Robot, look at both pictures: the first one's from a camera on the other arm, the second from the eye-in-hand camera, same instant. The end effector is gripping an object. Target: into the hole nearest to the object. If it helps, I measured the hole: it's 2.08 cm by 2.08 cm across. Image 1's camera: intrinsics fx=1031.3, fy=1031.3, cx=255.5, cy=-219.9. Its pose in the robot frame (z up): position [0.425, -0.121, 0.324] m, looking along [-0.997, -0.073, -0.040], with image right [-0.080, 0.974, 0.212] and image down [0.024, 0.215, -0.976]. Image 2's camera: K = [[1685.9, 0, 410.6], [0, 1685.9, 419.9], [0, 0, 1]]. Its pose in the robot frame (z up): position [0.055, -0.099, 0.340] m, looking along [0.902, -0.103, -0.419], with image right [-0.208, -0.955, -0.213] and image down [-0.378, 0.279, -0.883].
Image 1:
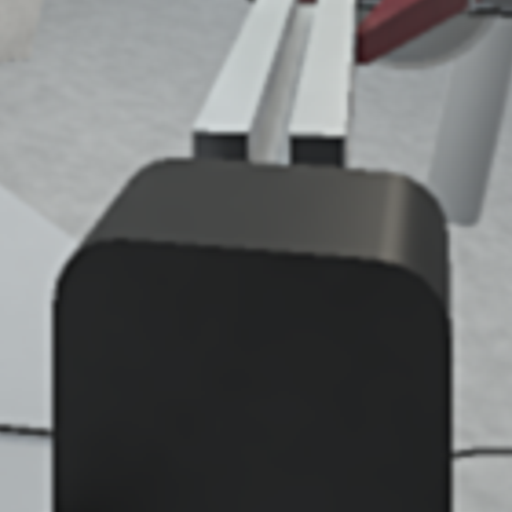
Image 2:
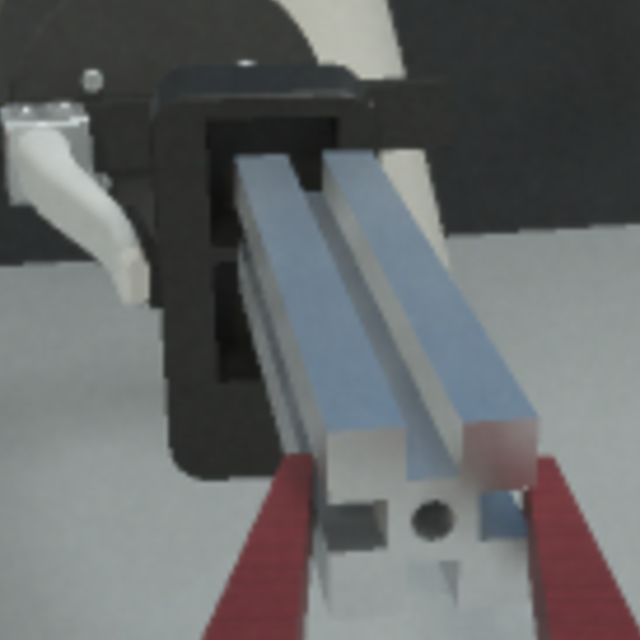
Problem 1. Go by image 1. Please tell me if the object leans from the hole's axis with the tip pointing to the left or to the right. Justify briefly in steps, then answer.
Tip at (268, 209)
50 mm back along its center line: (295, 91)
If it were straight, that would be at (313, 94)
The difference has a component of 17.6 px to the left
At about 5.7 px/mm, that's 17.6 / 5.7 = 3.1 mm
Its rear end leans asin(3.1 / 50) = 4° that way, so its tip points to the right
Answer: right
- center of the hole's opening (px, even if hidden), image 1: (270, 290)
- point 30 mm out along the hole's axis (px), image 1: (305, 184)
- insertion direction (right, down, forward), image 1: [-0.17, 0.00, -0.99]
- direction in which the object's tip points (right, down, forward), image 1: [-0.11, 0.01, -0.99]
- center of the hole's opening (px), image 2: (274, 182)
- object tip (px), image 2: (305, 220)
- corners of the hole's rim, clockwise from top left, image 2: (205, 119), (339, 115), (341, 242), (211, 247)
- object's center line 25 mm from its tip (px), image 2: (328, 274)
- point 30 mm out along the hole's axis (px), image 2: (283, 240)
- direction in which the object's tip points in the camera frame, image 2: [-0.18, -0.40, 0.90]
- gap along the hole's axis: 20.7 mm
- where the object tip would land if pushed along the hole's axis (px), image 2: (297, 181)
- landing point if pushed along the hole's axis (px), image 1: (238, 287)
